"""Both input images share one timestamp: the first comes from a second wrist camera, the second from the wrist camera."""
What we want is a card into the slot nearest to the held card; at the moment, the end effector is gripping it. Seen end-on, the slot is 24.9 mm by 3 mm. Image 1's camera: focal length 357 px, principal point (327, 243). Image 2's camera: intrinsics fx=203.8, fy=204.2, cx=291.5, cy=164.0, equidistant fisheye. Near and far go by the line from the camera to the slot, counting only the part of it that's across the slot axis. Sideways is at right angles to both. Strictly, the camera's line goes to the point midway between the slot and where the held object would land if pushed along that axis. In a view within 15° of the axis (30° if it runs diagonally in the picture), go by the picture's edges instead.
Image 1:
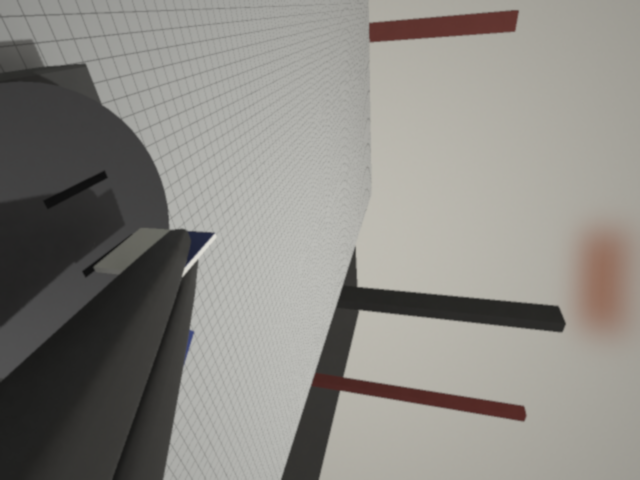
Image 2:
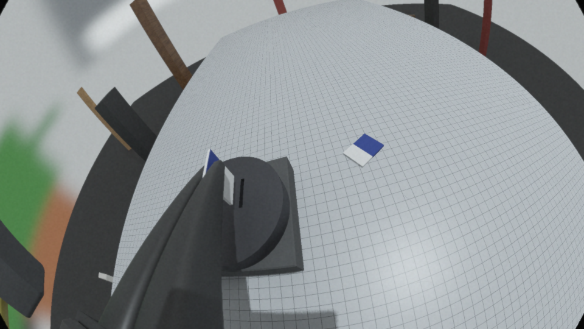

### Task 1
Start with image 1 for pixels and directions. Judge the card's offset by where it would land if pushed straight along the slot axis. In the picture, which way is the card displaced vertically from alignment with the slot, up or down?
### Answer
Up

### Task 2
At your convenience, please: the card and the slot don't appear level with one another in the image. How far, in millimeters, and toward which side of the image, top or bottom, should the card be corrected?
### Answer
Toward the bottom, 2.4 mm

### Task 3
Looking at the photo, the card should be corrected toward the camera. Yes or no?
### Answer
No

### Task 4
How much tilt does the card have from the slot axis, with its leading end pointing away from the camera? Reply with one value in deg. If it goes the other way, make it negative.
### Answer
0

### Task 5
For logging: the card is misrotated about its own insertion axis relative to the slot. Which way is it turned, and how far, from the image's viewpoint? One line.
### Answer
counterclockwise 3 degrees
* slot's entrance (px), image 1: (110, 254)
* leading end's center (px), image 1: (119, 248)
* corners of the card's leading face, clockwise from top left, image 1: (92, 267), (140, 227), (142, 232), (95, 272)
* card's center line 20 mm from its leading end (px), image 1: (168, 252)
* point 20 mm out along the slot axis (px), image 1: (156, 258)
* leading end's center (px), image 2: (232, 190)
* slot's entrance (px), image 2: (241, 192)
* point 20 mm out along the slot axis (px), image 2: (227, 177)
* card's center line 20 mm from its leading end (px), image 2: (216, 174)
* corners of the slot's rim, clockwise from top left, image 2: (240, 179), (244, 178), (242, 207), (238, 208)
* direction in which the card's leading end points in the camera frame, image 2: [0.29, 0.59, 0.75]
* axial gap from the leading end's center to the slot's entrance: 6.8 mm
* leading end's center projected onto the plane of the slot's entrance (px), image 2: (236, 194)
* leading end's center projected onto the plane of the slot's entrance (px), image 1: (103, 247)

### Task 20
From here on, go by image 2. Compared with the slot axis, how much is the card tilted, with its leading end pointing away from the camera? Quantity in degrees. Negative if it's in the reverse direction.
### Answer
0
